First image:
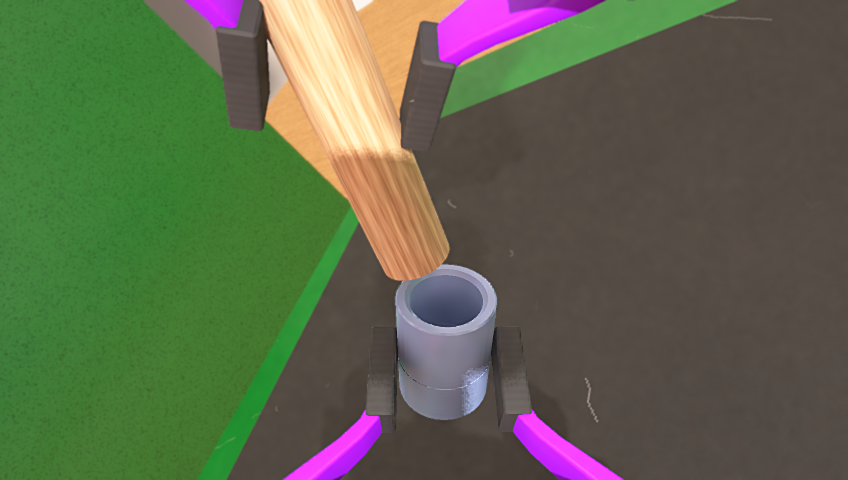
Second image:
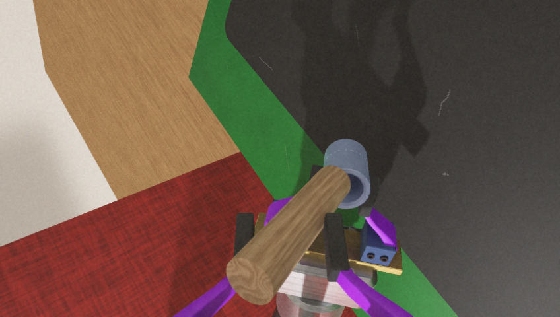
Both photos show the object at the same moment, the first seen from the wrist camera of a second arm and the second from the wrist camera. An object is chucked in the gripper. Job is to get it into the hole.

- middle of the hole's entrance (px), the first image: [446, 296]
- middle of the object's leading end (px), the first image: [416, 256]
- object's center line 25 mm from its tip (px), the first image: [376, 168]
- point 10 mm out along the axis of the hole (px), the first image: [447, 264]
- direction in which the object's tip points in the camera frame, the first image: [0.33, 0.77, 0.54]
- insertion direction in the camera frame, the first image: [0.00, 0.79, 0.61]
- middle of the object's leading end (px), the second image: [333, 182]
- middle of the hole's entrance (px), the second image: [345, 189]
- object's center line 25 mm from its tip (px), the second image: [311, 207]
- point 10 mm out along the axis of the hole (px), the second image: [345, 202]
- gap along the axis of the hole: 6.2 mm
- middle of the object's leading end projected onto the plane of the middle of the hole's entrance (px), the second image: [333, 175]
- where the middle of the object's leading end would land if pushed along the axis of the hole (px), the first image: [416, 276]

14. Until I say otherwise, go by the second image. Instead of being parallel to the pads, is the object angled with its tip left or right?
right

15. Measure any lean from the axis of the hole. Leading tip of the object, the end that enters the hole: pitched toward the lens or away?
Away

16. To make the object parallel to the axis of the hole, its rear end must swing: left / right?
right

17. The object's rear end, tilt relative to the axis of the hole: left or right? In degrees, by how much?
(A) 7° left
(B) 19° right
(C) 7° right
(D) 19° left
D

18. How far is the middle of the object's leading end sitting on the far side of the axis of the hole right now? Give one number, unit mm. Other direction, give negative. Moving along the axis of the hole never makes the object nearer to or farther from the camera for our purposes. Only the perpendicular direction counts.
-8.3

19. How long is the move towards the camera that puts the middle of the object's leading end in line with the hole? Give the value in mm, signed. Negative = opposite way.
-8.3
